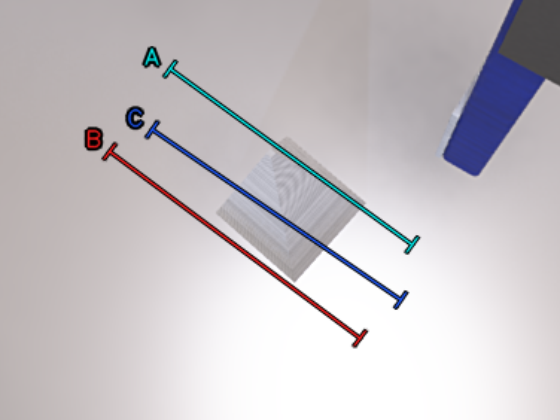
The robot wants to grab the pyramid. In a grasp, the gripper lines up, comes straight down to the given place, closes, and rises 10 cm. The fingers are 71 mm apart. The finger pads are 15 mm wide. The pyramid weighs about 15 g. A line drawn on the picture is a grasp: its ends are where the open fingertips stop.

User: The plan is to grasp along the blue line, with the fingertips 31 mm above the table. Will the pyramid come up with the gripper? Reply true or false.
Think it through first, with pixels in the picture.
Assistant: Open fingertips: (152, 129) and (400, 300)
Way in: clear.
The fingers overlap it by 24 mm from their tips.
Width at the pads: 13 mm
Once gripped, the pads press on it about 15° from head-on.
Weight: about 15 g
Center of mass: (286, 196), 3 mm horizontally from the middle of where it's gripped
The pads can hold that.
Answer: true
